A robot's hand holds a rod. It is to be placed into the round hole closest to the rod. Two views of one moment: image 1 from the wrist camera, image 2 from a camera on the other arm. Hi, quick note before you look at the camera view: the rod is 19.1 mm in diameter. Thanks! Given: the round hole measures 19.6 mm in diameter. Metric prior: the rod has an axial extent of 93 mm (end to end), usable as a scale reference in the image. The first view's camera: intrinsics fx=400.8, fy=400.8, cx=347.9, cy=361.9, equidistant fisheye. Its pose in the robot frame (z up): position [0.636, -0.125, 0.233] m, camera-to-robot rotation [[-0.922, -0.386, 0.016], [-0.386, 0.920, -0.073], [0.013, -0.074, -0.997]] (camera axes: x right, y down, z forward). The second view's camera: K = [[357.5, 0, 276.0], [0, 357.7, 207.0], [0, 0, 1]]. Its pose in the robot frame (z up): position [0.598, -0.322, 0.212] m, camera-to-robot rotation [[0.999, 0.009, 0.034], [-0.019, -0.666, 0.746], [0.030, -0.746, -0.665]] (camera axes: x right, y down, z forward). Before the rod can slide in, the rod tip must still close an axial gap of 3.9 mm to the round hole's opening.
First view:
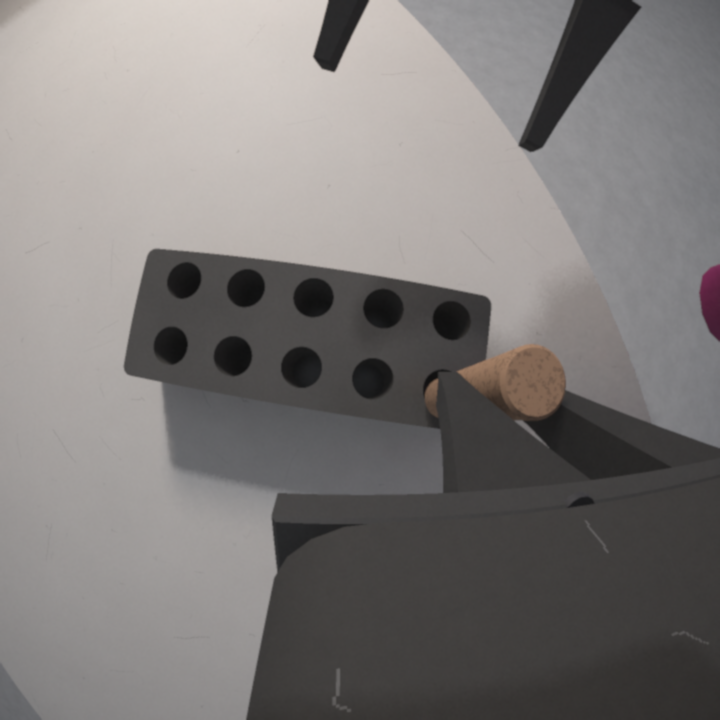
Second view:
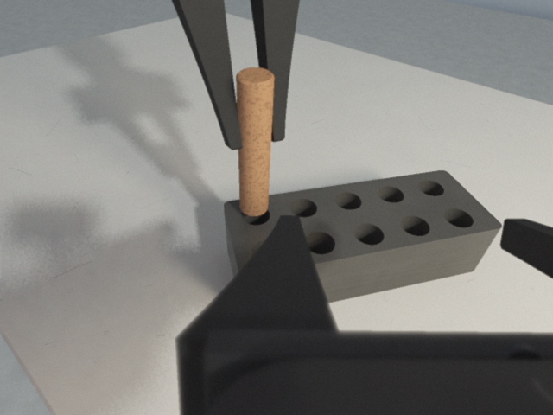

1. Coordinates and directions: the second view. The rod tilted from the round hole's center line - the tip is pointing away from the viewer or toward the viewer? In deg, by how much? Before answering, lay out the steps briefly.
If it were straight, the rod would be seen about 48° from end-on
It's seen about 45° from end-on
Its back end leans 48 - 45 = 3° toward the viewer, so its tip points away from the viewer
So: 3° away
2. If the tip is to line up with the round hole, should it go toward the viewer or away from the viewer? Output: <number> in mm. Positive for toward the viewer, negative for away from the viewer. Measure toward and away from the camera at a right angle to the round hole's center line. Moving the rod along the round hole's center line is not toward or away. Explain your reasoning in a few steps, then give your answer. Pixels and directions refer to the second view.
The second view: tip at [253, 207], round hole at [255, 215]
The first view: tip at [444, 398], round hole at [442, 389]
Let g be the gap along the axis, d the offset away from the second view's camera, and s the offset to the right in the second view
s ≈ -1.2 mm
In the second view it looks 5.5 mm out along the axis: 0.73 g + 0.68 d = 5.5
In the first view it looks 4.1 mm across the axis (down is positive): 0.93 d - 0.37 s = 4.1
Solving: g = 3.9 mm, d = 3.9 mm
So: 3.9
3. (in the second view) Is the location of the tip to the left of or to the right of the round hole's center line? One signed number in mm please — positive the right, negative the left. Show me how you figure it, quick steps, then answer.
Tip at [253, 207], round hole at [255, 215]
Gap along the axis ≈ 3.9 mm
Pushed straight in, it lands at [254, 211]
Its miss has a component of 1.7 px to the left
Scale that way ≈ 1.47 px/mm
Offset = 1.7 / 1.47 = 1.2 mm
So: -1.2
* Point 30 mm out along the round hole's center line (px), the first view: [460, 389]
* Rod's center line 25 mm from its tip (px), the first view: [459, 395]
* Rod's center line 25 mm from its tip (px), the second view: [254, 178]
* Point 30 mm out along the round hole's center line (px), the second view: [255, 179]
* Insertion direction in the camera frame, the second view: [-0.03, 0.75, 0.67]
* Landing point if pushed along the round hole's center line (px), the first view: [442, 398]
